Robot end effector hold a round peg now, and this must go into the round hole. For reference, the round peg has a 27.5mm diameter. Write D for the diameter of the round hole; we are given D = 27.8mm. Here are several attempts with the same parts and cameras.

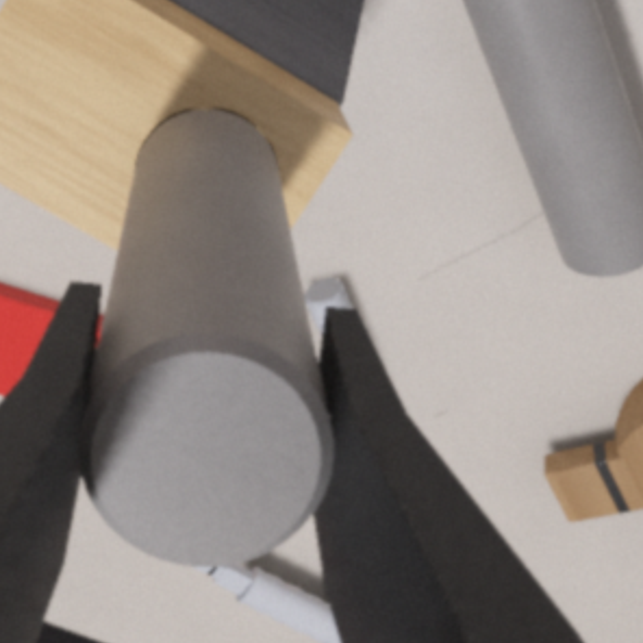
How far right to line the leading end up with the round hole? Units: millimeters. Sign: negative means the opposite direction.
0.0

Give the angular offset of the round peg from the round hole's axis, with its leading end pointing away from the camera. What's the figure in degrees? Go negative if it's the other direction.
0
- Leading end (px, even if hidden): (206, 178)

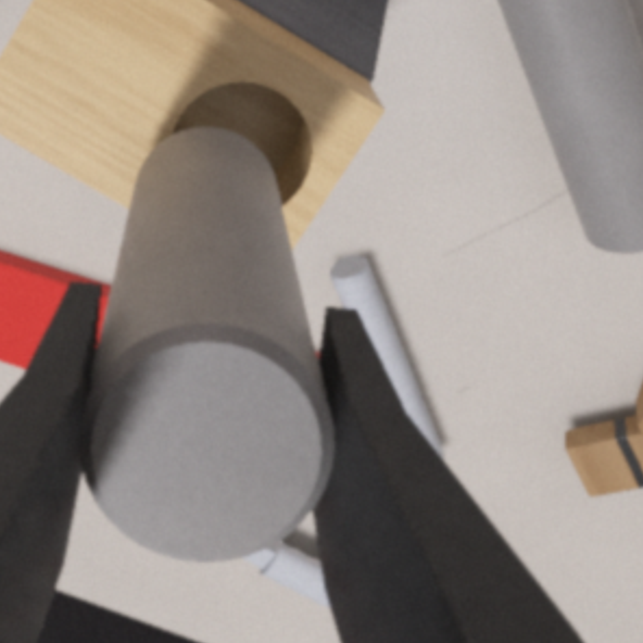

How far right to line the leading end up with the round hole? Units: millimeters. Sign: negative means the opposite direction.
7.1

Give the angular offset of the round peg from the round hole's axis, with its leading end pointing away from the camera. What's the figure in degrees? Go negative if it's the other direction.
3
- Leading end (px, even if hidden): (205, 195)

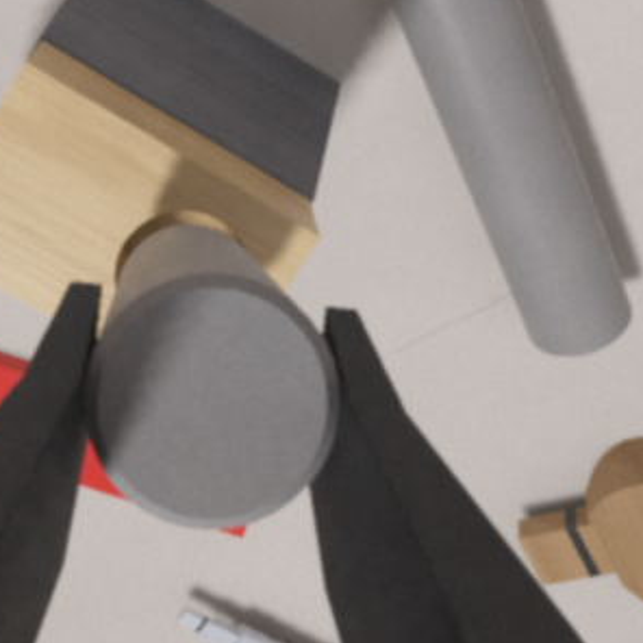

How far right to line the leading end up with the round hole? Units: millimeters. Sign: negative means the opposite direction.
-1.5

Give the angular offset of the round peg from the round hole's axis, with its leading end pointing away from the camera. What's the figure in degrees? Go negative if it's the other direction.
14
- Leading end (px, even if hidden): (189, 295)

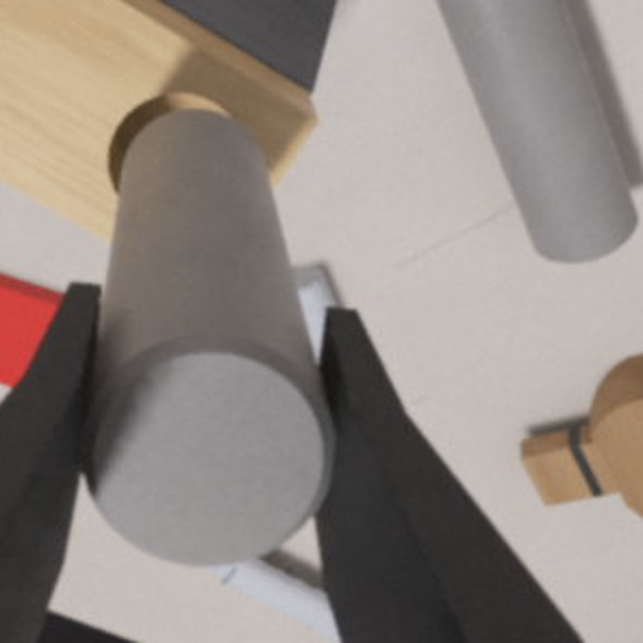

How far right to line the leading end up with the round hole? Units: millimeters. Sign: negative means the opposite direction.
-3.4

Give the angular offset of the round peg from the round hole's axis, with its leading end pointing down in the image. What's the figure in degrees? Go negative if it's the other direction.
0
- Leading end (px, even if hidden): (194, 176)

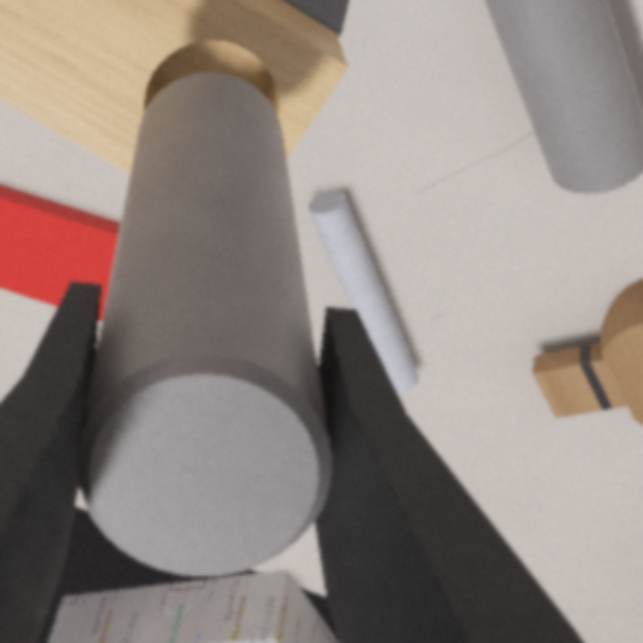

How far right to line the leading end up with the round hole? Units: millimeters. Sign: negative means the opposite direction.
0.0

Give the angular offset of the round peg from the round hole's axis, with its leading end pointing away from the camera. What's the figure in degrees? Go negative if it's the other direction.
0
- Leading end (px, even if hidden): (210, 140)

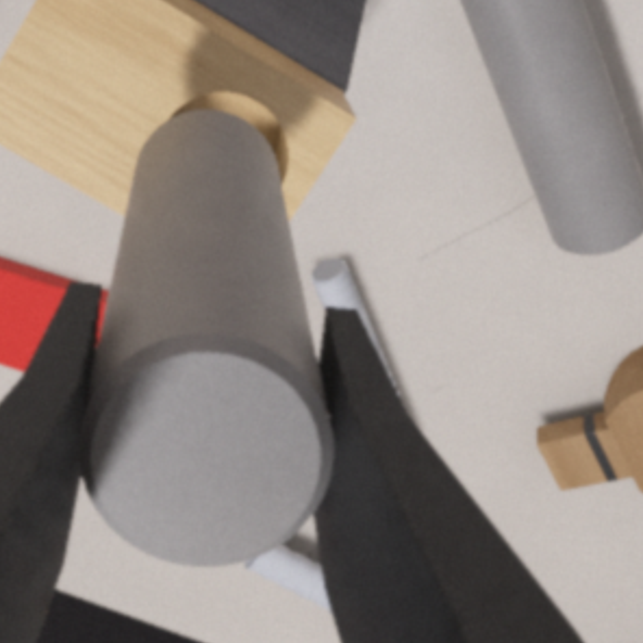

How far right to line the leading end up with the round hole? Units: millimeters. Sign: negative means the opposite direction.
3.3

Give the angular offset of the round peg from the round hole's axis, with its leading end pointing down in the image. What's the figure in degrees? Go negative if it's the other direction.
0
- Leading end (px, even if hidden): (206, 178)

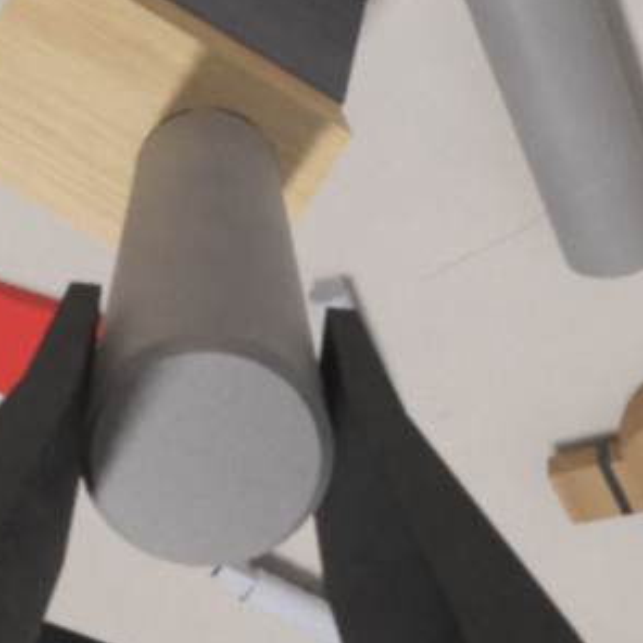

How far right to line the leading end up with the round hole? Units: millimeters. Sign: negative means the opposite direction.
0.0

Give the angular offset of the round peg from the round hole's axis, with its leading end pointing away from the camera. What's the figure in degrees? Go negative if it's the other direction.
0
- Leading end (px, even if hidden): (206, 178)

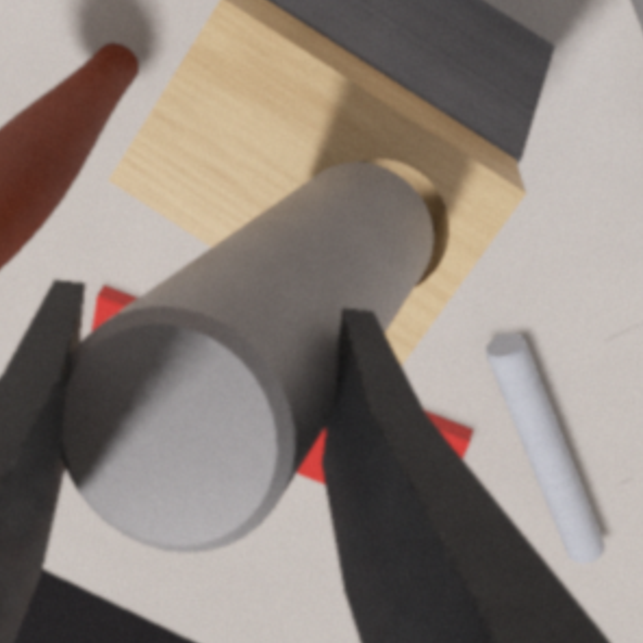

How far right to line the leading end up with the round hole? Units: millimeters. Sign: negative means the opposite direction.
2.9

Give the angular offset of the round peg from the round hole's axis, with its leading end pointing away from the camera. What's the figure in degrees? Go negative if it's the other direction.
4
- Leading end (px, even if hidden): (361, 233)
